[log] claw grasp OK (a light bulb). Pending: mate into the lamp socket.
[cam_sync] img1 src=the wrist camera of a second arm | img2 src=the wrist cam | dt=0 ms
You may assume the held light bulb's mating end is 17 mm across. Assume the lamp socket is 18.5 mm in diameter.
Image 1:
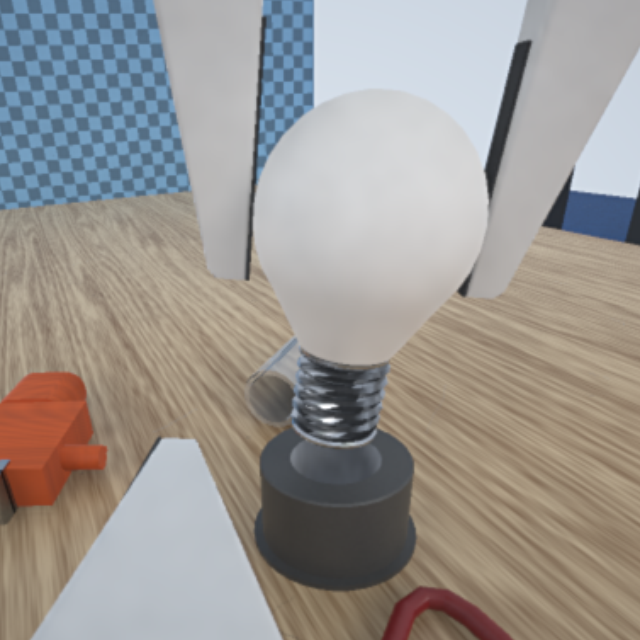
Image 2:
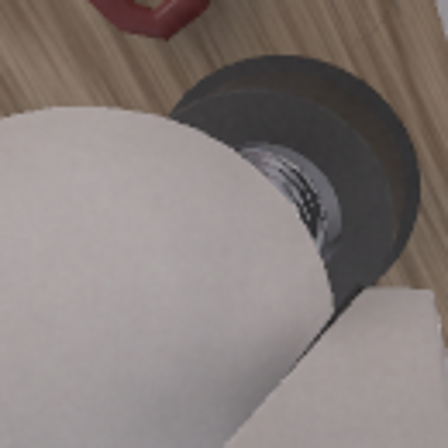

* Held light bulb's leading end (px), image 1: [333, 428]
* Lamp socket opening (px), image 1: [335, 457]
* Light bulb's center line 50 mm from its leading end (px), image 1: [378, 139]
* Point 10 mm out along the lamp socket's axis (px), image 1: [336, 414]
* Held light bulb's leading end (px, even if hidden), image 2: [254, 217]
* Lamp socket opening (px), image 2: [262, 218]
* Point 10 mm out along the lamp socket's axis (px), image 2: [244, 240]
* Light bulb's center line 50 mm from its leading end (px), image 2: [21, 395]
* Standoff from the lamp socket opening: 8 mm
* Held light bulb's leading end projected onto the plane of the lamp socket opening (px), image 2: [268, 200]
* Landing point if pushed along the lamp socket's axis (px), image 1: [332, 463]
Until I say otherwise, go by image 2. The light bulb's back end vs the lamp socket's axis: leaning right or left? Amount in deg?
Left, 7°
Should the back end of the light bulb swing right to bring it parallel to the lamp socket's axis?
Yes
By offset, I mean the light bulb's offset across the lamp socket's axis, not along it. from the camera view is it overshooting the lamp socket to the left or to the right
to the right
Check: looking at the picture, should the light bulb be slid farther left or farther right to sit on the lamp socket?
Farther left
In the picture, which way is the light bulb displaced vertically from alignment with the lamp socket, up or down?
Up
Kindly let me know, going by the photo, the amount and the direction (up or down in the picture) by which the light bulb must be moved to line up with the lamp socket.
Down, 2 mm
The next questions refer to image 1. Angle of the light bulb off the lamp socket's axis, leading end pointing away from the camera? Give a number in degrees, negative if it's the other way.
-1
